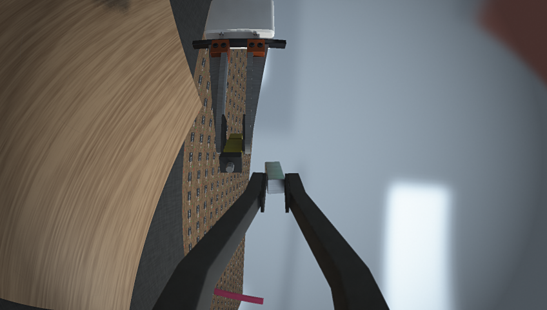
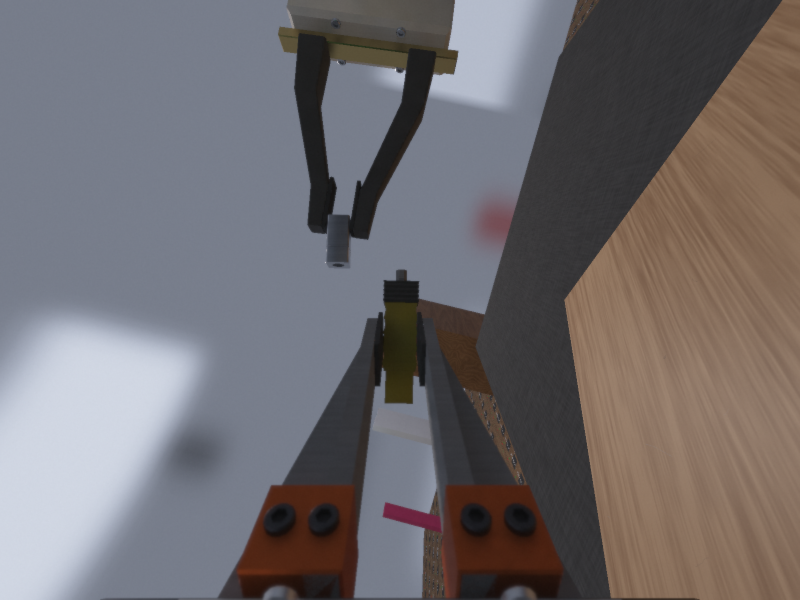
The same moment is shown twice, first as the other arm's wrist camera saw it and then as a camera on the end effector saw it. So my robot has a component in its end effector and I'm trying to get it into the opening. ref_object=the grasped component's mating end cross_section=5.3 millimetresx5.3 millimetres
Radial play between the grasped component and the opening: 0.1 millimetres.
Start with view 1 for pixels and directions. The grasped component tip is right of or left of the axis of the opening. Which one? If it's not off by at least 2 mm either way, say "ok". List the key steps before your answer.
Leading end at [229, 169], opening at [272, 168]
Gap along the axis ≈ 2.2 mm
Pushed straight in, it lands at [229, 171]
Its miss has a component of 43.3 px left
Scale that way ≈ 1.41 px/mm
Offset = 43.3 / 1.41 = 30.7 mm
So: Left
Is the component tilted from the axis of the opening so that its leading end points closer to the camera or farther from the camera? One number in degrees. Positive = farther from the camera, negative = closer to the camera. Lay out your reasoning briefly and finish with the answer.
Leading end at [229, 169]
50 mm back along its center line: [235, 143]
If it were straight, that would be at [234, 145]
The difference has a component of 2.0 px closer to the camera
At about 0.99 px/mm, that's 2.0 / 0.99 = 2.0 mm
Its back end leans asin(2.0 / 50) = 2° that way, so its leading end points farther from the camera
So: 2
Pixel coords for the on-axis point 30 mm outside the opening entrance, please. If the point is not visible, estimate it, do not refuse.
[268, 152]
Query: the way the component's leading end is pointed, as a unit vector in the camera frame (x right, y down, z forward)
[0.08, 0.44, -0.89]
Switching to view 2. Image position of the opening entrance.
[338, 265]
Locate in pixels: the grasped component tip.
[401, 270]
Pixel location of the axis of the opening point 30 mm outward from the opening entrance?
[336, 326]
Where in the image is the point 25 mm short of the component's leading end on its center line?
[400, 321]
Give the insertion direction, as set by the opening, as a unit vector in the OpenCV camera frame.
[0.00, -0.98, 0.18]
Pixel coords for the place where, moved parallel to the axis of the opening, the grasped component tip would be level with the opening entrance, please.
[401, 266]
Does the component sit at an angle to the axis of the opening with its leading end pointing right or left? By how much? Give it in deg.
1° right
